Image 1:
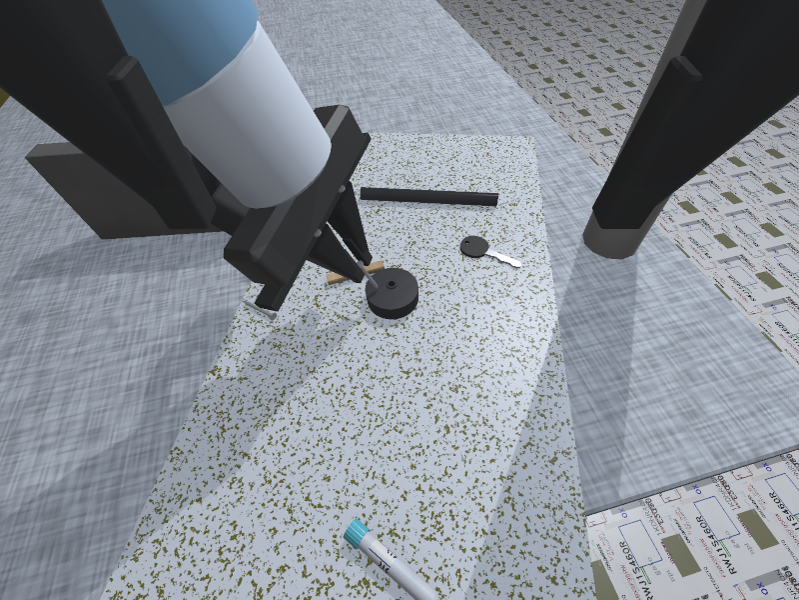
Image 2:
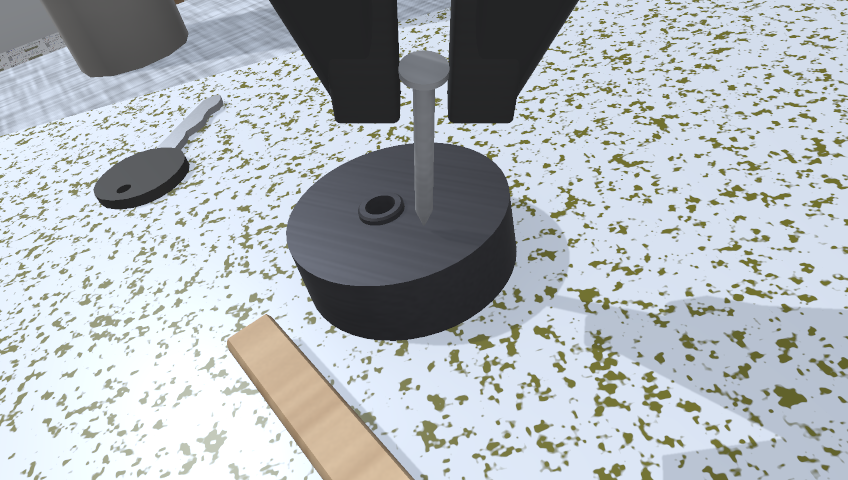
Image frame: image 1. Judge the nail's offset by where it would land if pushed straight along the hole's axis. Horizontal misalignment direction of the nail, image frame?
left

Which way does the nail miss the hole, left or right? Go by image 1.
left

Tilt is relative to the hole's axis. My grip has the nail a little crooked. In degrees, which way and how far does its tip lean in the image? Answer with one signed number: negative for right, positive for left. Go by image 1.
-18°

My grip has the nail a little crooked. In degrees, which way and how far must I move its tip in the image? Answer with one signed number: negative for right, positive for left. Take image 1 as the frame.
18°

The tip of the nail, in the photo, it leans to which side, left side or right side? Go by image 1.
right

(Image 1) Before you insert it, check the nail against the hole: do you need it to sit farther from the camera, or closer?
Farther

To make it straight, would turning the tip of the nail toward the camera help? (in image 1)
Yes
